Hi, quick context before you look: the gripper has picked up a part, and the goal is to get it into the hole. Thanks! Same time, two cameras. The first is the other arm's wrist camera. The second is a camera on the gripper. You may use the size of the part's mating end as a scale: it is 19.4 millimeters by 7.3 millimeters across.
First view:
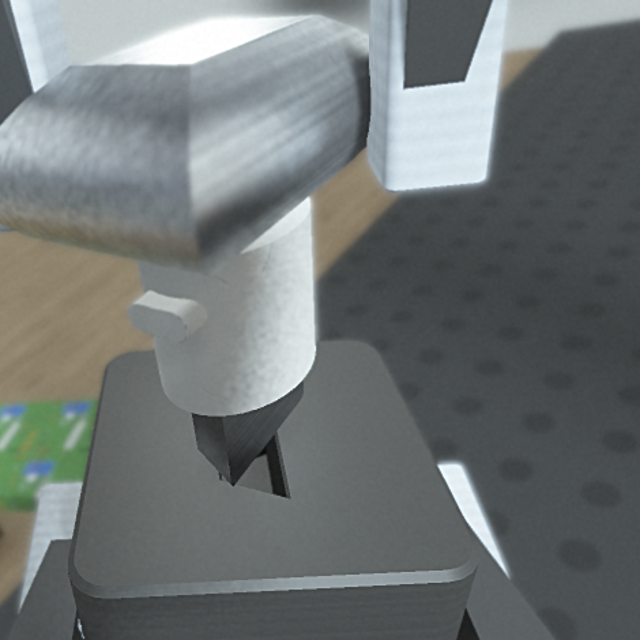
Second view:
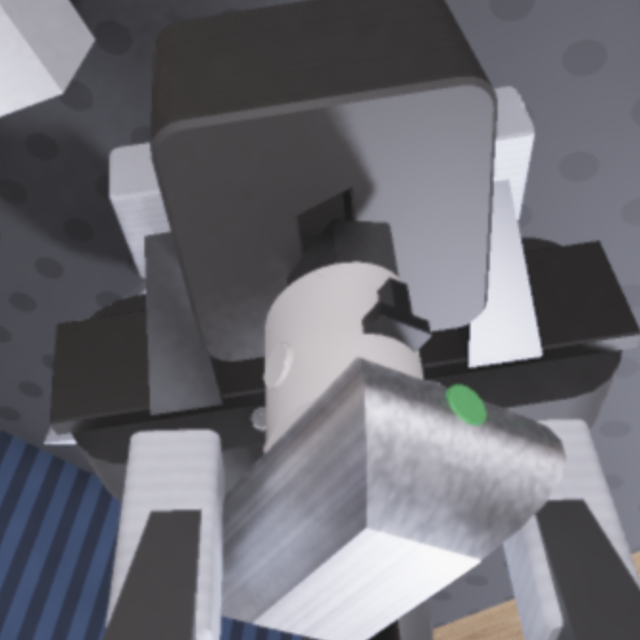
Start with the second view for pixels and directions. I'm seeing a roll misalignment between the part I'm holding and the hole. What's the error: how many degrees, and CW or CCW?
36° CW

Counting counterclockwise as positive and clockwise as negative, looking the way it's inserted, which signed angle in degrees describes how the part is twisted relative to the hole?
-36°
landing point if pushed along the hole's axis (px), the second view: [329, 247]
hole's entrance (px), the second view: [329, 247]
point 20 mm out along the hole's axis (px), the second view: [351, 352]

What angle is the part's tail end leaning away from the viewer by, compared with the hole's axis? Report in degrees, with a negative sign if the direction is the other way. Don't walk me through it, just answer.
+1
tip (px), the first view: [247, 431]
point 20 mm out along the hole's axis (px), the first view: [247, 314]
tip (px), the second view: [330, 255]

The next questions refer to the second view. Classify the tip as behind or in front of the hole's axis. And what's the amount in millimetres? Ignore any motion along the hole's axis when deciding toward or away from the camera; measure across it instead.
0.0 mm
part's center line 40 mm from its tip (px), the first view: [213, 133]

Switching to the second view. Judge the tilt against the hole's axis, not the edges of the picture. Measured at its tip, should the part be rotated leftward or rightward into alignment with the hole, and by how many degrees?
Leftward, 5°
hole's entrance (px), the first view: [247, 441]
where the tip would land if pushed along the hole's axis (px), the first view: [247, 441]
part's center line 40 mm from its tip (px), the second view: [353, 513]

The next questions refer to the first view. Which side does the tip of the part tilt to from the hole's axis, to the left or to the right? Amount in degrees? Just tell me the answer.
right, 5°

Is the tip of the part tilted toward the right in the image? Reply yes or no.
yes
